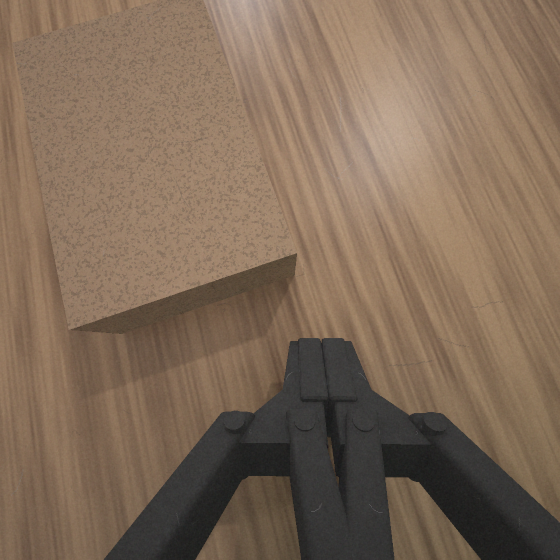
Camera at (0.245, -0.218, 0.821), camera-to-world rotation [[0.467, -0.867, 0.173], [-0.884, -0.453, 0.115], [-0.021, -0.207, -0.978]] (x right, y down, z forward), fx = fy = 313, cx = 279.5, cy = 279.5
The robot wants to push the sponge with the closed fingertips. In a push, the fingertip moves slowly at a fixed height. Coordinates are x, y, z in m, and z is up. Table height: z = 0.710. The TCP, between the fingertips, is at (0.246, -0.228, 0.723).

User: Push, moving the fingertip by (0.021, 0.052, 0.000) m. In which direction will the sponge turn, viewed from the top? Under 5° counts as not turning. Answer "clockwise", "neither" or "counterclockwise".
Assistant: neither

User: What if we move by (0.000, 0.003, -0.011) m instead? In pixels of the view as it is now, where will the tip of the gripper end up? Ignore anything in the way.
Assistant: (308, 352)

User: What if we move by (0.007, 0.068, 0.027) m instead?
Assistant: (99, 204)

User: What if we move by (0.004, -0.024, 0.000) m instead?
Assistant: (398, 382)
